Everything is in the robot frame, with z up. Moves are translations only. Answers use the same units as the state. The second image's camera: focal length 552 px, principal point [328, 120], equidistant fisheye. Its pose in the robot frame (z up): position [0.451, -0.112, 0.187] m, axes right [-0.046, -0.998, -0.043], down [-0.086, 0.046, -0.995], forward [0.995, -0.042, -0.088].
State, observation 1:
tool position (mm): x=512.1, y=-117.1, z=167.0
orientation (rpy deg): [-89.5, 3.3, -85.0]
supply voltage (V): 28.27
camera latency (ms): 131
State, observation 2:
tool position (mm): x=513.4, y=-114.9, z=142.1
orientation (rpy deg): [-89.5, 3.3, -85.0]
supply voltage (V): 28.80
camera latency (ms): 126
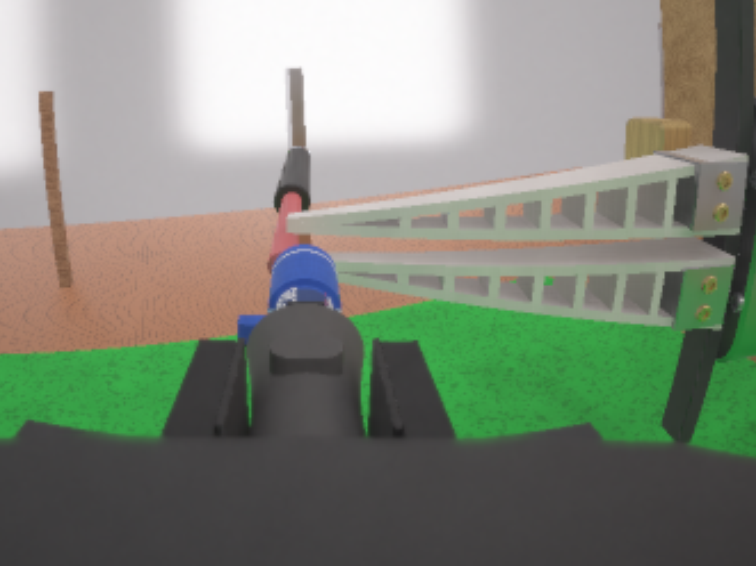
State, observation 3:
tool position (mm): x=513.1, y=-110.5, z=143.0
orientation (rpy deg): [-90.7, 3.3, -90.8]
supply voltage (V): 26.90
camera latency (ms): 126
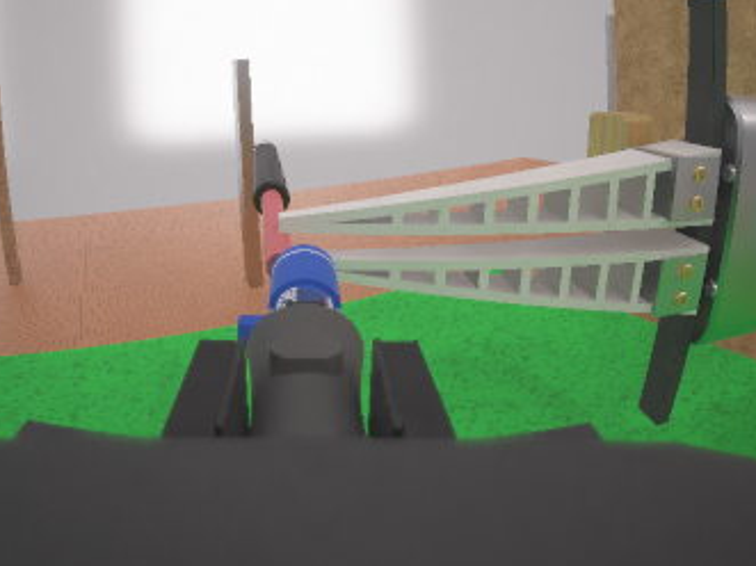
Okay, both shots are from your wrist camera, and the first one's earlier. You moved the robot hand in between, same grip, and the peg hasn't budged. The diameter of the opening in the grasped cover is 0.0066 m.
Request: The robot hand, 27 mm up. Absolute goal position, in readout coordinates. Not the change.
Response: x=513.1, y=-110.5, z=170.0
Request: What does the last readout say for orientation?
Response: [-90.7, 3.3, -90.8]
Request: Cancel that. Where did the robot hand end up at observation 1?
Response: x=512.1, y=-117.1, z=167.0
